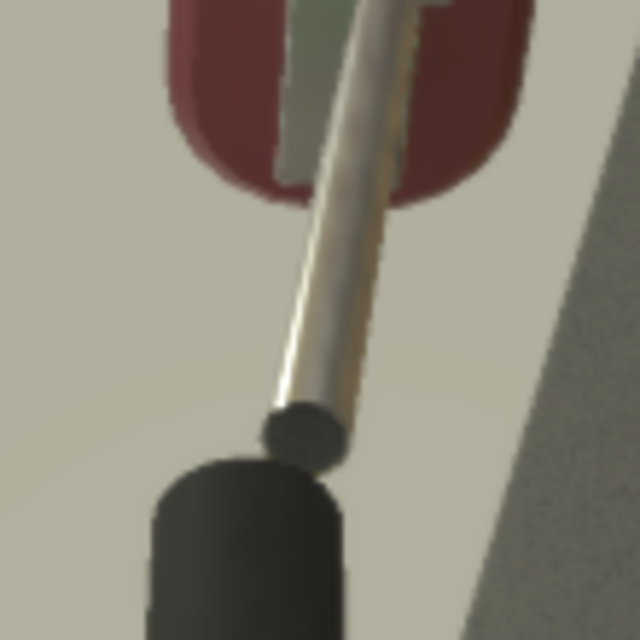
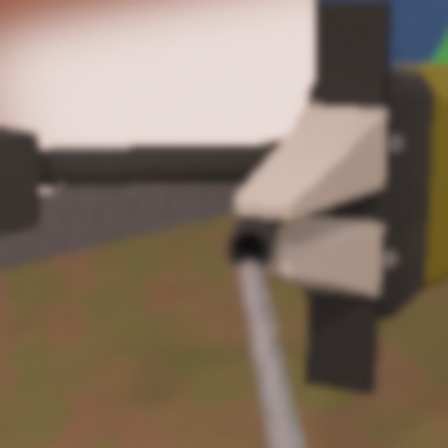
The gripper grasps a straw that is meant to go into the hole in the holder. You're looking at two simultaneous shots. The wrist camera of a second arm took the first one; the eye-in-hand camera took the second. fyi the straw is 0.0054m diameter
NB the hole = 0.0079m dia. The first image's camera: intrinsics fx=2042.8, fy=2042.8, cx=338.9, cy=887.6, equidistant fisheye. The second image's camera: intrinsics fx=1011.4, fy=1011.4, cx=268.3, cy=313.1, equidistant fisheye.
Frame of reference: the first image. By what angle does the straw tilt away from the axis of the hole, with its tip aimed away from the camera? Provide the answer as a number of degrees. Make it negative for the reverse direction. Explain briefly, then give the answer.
Tip at [305, 439]
50 mm back along its center line: [369, 100]
If it were straight, that would be at [301, 10]
The difference has a component of 83.1 px away from the camera
At about 10.69 px/mm, that's 83.1 / 10.69 = 7.8 mm
Its tail end leans asin(7.8 / 50) = 9° that way, so its tip points toward the camera
Answer: -9

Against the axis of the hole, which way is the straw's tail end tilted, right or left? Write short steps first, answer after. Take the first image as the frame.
Tip at [305, 439]
50 mm back along its center line: [369, 100]
If it were straight, that would be at [301, 10]
The difference has a component of 70.3 px right
At about 12.88 px/mm, that's 70.3 / 12.88 = 5.5 mm
Its tail end leans asin(5.5 / 50) = 6° that way, so its tip points left
Answer: Right

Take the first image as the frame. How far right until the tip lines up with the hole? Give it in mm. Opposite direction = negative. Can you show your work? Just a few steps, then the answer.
Tip at [305, 439], hole at [247, 526]
Gap along the axis ≈ 8.1 mm
Pushed straight in, it lands at [306, 536]
Its miss has a component of 59.2 px right
Scale that way ≈ 17.91 px/mm
Offset = 59.2 / 17.91 = 3.3 mm
Answer: -3.3
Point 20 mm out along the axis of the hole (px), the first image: [251, 304]
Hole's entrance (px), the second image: [249, 249]
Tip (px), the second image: [249, 273]
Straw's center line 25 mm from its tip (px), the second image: [259, 318]
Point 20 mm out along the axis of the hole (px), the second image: [242, 271]
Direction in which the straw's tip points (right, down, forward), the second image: [-0.09, -0.39, 0.92]
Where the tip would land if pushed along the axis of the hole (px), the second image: [252, 264]

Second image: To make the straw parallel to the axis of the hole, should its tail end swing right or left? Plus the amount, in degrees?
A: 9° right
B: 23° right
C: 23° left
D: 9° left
D

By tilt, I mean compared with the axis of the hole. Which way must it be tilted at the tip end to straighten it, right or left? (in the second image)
right
